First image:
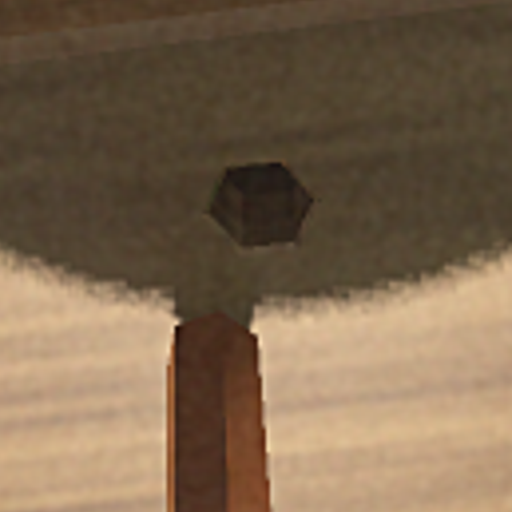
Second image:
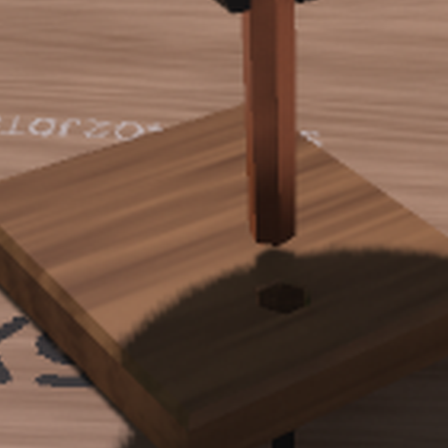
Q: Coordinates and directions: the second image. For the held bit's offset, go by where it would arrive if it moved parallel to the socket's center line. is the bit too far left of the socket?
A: yes
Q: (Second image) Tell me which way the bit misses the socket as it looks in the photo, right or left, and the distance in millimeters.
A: Left, 1.9 millimeters
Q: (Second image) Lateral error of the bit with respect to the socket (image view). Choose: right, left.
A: Left
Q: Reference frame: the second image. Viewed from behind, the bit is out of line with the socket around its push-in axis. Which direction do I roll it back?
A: Clockwise
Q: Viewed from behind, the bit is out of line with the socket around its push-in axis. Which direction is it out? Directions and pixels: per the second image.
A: Counterclockwise
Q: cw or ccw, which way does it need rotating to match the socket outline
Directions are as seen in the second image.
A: cw
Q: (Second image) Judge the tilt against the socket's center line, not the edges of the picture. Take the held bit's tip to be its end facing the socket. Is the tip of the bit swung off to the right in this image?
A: Yes.
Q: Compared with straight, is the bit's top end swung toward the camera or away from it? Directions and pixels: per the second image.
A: The top end is swung toward the camera.
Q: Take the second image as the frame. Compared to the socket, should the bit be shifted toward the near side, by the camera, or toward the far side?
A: Toward the near side, 11.4 mm.
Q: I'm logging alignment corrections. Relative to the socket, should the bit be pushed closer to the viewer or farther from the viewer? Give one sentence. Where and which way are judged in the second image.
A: It should be pushed closer to the viewer.
